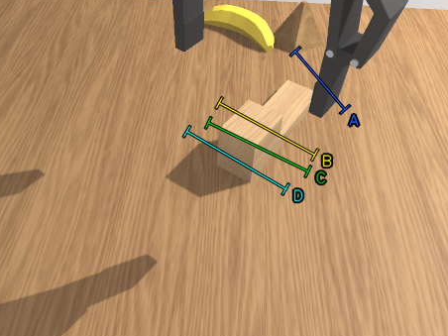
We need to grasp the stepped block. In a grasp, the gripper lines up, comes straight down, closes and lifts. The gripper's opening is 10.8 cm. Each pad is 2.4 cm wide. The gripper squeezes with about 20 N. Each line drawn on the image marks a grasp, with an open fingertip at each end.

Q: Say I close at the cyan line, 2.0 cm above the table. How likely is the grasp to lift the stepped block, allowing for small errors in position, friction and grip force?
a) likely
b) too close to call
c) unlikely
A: a
